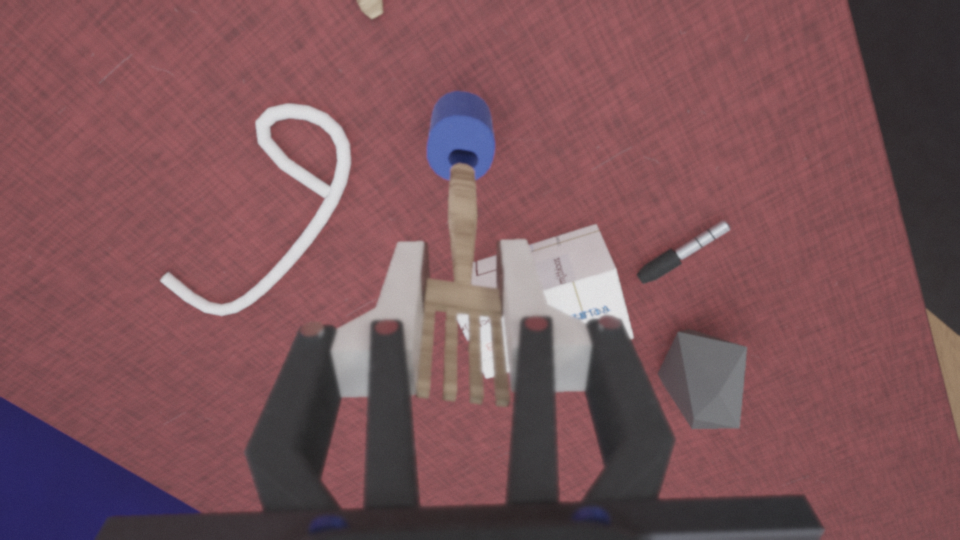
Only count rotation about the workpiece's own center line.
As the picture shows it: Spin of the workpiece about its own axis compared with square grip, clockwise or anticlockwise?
Clockwise
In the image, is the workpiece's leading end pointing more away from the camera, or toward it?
Away
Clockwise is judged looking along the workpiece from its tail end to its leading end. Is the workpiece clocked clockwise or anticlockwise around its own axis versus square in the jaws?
Clockwise
